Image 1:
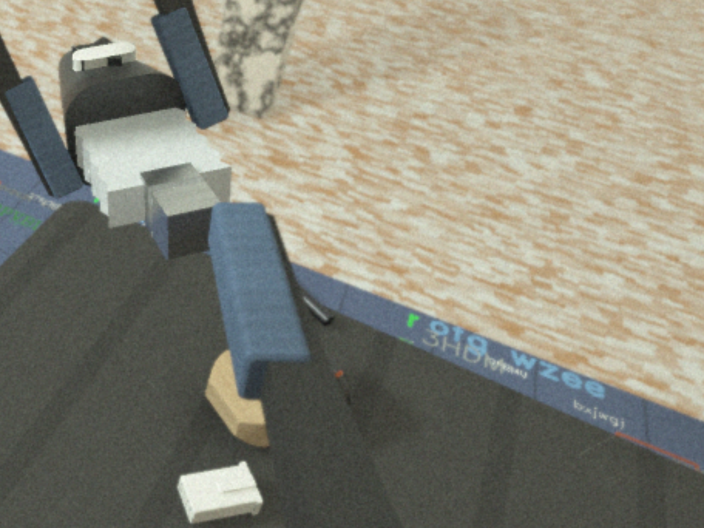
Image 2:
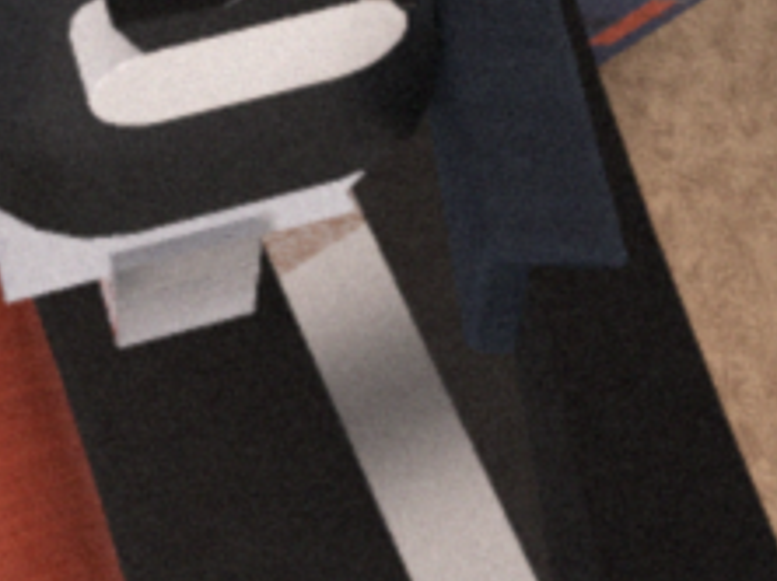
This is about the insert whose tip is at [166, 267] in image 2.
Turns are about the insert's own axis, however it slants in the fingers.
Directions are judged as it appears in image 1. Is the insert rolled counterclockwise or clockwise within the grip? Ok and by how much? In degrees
clockwise, 16.7 deg
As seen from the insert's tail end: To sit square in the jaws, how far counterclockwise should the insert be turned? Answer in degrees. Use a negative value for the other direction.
-16.7
